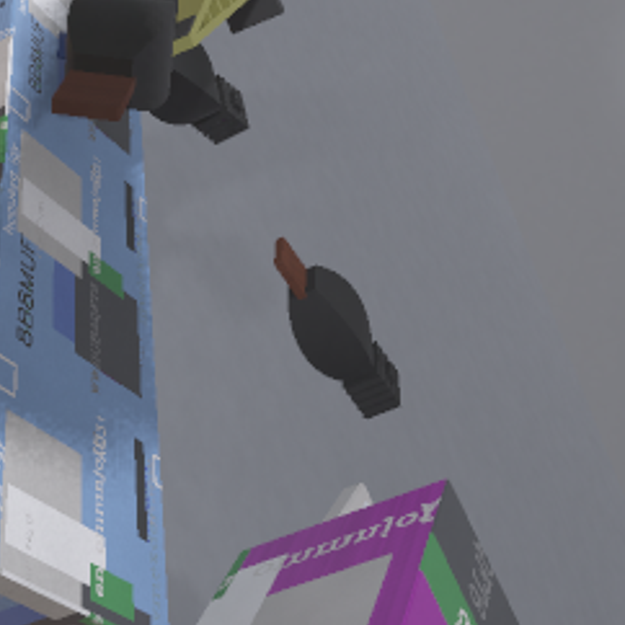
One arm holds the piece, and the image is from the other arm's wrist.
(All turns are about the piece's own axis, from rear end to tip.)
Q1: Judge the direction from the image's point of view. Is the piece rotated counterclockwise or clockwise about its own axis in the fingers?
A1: clockwise
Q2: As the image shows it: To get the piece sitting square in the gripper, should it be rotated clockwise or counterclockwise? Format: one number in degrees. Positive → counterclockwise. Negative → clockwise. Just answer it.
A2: 30
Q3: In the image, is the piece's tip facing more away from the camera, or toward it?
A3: toward
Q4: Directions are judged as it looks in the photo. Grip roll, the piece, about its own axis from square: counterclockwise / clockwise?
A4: clockwise
